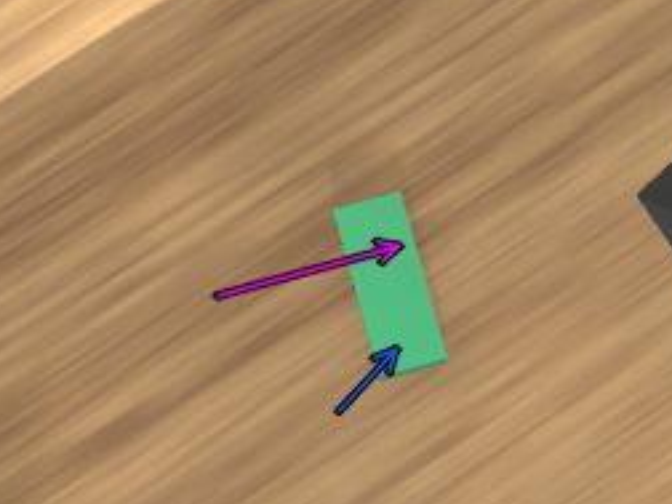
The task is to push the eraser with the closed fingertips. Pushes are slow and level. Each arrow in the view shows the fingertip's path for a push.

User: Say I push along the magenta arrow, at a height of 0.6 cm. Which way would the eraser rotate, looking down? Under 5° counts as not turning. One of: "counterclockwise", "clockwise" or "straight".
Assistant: clockwise
